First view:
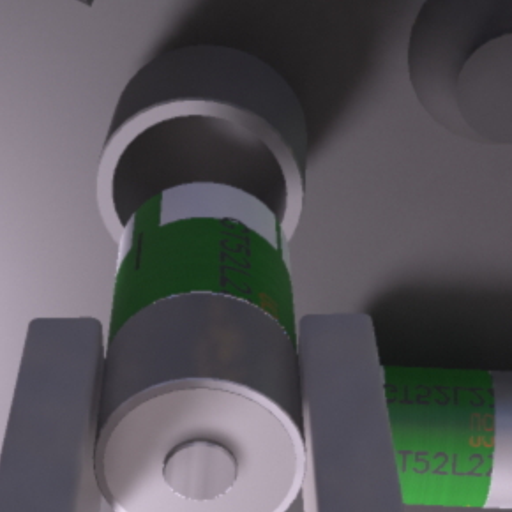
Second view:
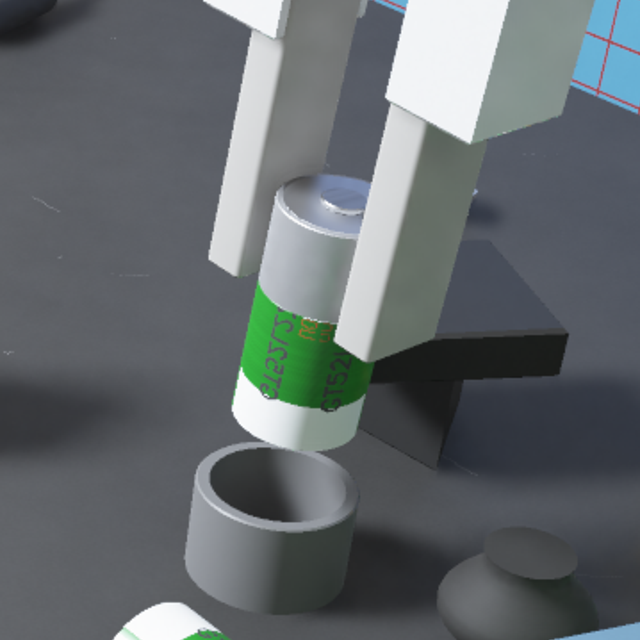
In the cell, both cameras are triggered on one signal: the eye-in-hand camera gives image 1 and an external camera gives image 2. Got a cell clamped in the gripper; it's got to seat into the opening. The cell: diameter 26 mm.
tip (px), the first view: (204, 256)
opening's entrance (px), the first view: (199, 195)
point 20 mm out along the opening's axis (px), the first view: (188, 257)
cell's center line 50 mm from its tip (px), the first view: (200, 466)
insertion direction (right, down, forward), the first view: [0.04, -0.54, 0.84]
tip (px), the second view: (294, 416)
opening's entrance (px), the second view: (277, 484)
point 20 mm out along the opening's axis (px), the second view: (289, 404)
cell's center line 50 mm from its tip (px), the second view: (343, 204)
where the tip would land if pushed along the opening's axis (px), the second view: (282, 489)
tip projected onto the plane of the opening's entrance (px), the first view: (213, 199)
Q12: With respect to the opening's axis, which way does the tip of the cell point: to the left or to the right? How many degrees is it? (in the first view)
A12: left, 4°
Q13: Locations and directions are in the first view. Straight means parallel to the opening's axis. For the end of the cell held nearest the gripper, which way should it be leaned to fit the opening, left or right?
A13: left
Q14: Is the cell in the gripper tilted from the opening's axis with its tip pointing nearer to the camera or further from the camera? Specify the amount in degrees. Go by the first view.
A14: further, 1°
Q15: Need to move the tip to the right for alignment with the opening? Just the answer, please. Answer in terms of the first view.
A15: no
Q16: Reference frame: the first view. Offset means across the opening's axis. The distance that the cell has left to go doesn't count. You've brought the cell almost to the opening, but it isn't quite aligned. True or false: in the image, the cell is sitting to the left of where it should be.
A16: False
